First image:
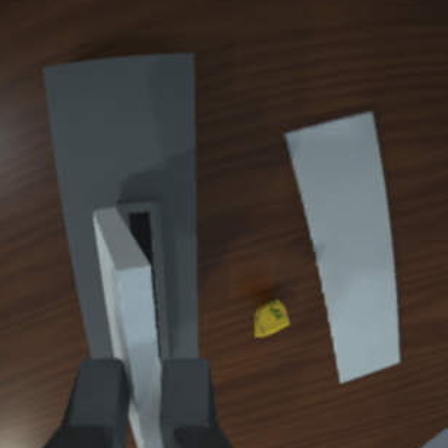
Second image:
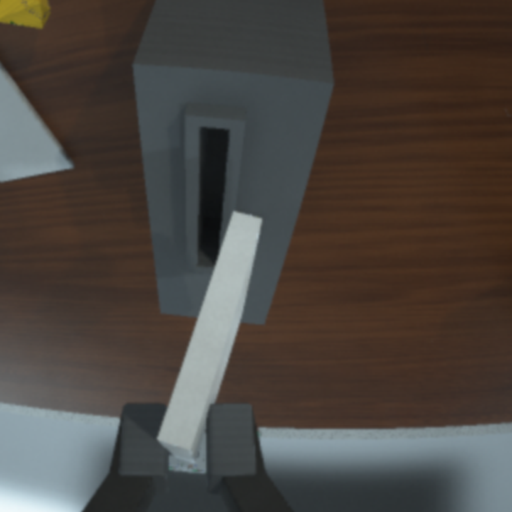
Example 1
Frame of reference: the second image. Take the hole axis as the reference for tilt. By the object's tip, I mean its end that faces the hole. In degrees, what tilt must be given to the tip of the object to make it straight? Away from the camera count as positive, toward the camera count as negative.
+6°
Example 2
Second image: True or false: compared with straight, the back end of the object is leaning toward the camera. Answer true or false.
false
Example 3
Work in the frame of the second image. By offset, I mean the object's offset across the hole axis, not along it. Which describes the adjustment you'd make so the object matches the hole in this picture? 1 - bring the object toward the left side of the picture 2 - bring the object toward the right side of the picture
1
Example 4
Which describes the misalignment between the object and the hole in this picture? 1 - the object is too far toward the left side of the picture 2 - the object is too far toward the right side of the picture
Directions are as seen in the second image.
2
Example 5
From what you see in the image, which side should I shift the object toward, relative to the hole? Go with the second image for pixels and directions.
The left
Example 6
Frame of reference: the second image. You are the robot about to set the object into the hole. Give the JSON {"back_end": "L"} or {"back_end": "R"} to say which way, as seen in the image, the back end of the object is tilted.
{"back_end": "L"}
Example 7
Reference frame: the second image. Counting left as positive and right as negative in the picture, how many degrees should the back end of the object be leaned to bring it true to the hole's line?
-10°
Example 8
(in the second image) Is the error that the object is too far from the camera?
Yes
